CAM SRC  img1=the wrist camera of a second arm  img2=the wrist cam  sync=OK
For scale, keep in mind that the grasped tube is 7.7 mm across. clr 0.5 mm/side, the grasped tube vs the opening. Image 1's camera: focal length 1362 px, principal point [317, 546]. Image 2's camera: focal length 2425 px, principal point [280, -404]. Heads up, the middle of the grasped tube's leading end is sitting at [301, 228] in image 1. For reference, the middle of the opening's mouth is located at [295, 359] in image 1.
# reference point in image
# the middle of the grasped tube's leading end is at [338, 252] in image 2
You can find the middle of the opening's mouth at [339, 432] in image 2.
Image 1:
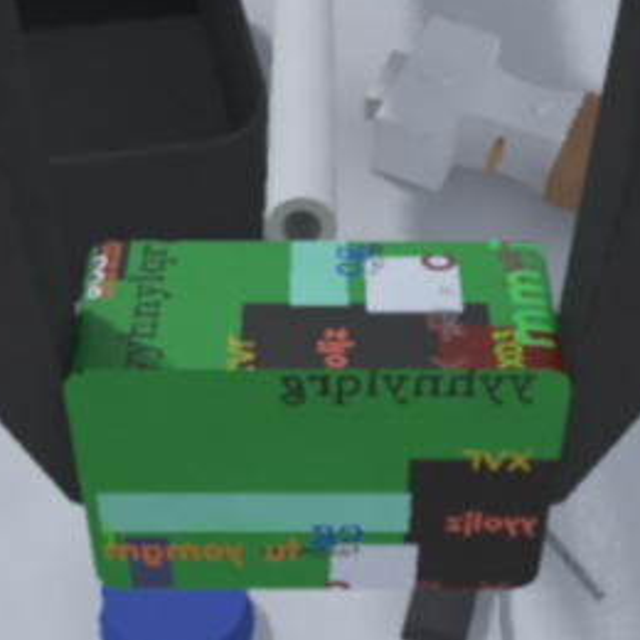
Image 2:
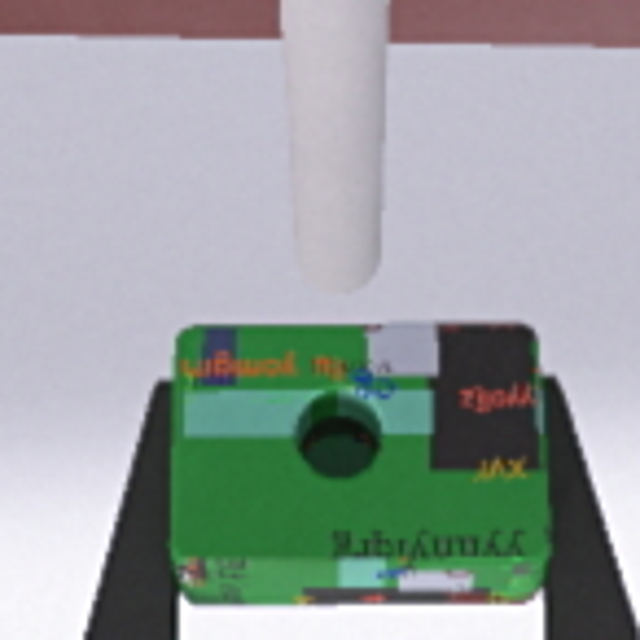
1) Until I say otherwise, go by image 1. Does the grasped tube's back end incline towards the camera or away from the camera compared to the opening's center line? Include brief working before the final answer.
Tip at [301, 228]
30 mm back along its center line: [303, 81]
If it were straight, that would be at [303, 89]
The difference has a component of 8.7 px towards the camera
At about 7.72 px/mm, that's 8.7 / 7.72 = 1.1 mm
Its back end leans asin(1.1 / 30) = 2° that way, so its tip points away from the camera
Answer: Towards

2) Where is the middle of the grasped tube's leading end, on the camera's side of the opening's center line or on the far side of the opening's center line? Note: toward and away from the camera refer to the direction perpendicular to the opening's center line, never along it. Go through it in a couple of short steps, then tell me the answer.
Image 1: tip at [301, 228], opening at [295, 359]
Image 2: tip at [338, 252], opening at [339, 432]
Let g be the gap along the axis, d the offset away from image 1's camera, and s the offset to the right in image 1
s ≈ 0.4 mm
In image 1 it looks 13.8 mm out along the axis: 0.62 g - 0.78 d = 13.8
In image 2 it looks 15.3 mm out along the axis: 0.27 g + 0.96 d + 0.02 s = 15.3
Solving: g = 31.2 mm, d = 7.1 mm
Answer: Far side

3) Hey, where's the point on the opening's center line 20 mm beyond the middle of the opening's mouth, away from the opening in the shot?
[298, 229]

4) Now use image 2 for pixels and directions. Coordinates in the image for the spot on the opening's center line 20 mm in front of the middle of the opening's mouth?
[338, 370]

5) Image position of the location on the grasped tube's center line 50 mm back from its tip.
[335, 36]

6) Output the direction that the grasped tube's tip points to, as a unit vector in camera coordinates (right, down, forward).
[0.03, 0.54, 0.84]

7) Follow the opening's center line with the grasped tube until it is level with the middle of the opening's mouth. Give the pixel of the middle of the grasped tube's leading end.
[340, 360]

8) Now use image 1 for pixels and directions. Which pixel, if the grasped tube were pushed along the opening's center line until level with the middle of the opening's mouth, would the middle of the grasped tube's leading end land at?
[298, 421]

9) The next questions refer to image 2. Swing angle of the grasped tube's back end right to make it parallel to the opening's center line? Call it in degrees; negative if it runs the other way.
0
